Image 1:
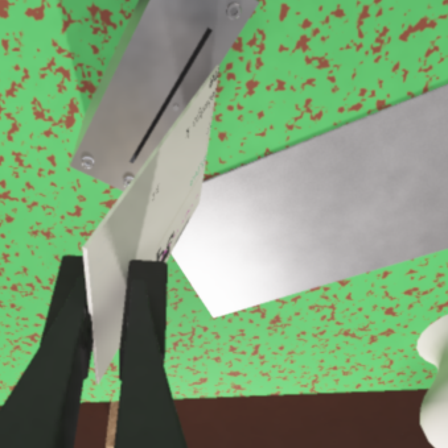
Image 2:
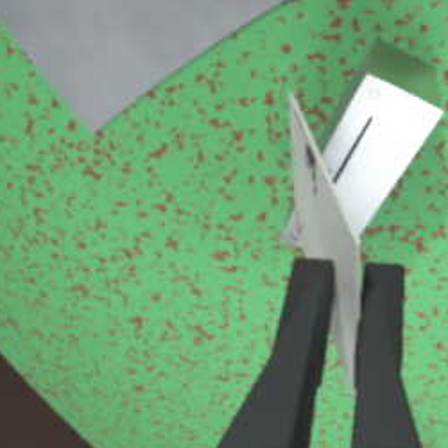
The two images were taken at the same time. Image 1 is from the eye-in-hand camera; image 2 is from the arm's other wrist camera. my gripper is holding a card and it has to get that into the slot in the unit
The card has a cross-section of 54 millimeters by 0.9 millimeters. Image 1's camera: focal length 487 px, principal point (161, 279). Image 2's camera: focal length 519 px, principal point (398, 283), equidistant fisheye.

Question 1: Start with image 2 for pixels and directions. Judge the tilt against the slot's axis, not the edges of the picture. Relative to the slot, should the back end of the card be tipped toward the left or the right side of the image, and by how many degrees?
Toward the left side, 18 degrees

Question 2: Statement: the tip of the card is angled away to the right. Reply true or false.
false

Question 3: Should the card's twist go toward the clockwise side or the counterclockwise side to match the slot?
clockwise

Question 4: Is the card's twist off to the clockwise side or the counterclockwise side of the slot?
counterclockwise

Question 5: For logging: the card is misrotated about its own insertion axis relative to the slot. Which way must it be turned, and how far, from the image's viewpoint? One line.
clockwise 25 degrees

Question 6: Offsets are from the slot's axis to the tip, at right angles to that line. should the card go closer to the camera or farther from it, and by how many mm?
farther from the camera, 4.9 mm

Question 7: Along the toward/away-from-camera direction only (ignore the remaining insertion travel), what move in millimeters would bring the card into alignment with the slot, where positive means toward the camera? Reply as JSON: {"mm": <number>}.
{"mm": -4.9}

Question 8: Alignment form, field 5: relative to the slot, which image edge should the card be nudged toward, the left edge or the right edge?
Right edge

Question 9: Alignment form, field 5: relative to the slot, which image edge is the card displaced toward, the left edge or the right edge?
Left edge

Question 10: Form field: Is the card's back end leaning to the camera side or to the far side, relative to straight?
The back end leans 9° to the camera side.

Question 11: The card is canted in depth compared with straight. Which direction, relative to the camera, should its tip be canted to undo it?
Toward the camera

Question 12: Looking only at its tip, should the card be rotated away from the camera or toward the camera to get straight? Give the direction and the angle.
Toward the camera, 9°
